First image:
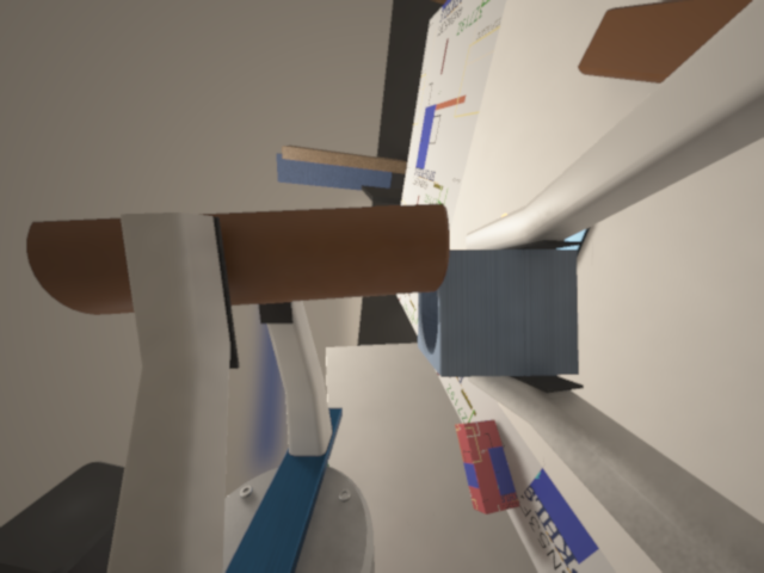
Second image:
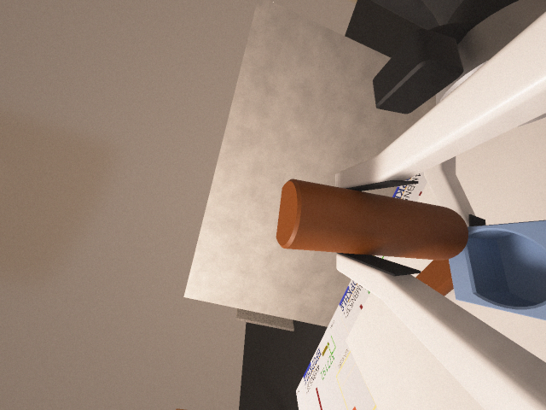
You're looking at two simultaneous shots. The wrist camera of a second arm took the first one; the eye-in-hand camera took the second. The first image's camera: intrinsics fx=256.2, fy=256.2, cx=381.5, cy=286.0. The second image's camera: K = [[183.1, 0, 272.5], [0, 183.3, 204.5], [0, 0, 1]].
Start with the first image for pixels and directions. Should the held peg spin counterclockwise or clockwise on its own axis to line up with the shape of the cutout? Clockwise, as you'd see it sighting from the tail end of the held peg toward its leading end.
counterclockwise
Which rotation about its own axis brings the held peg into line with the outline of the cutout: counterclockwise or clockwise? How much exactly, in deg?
counterclockwise, 11°
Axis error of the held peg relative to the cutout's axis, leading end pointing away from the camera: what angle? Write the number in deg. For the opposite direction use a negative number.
2
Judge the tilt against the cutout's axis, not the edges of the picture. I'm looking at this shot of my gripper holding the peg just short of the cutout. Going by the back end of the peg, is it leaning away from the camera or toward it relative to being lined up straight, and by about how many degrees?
Toward the camera, 2°
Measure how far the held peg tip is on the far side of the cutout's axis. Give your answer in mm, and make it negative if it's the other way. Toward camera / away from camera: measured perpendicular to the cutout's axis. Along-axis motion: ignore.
-15.9
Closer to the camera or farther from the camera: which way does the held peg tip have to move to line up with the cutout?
farther
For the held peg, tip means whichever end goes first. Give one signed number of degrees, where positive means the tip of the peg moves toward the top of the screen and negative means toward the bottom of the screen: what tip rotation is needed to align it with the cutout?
-3
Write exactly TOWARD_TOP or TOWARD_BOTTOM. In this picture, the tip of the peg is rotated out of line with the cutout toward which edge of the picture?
TOWARD_TOP
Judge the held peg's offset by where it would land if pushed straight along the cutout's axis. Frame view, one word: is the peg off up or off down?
up
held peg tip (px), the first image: (433, 239)
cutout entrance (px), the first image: (426, 308)
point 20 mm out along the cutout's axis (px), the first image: (372, 309)
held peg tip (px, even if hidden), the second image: (435, 232)
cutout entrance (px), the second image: (495, 266)
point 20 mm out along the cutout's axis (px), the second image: (462, 265)
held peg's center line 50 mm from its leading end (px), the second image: (366, 223)
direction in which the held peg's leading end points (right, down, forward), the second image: [0.96, 0.13, 0.26]
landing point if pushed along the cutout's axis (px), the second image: (436, 232)
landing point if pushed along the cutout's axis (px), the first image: (437, 239)
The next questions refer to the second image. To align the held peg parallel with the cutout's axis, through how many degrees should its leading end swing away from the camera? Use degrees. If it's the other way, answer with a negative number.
-3
